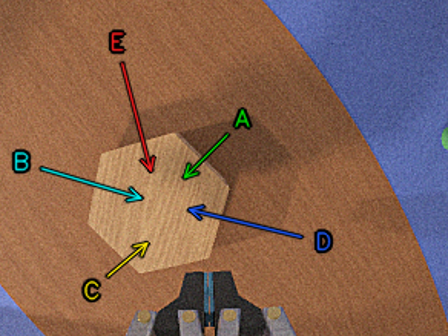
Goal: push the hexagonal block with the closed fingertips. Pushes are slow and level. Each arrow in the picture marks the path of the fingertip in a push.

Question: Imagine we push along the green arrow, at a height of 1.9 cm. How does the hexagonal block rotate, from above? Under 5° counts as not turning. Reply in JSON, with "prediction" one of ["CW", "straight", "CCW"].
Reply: {"prediction": "straight"}
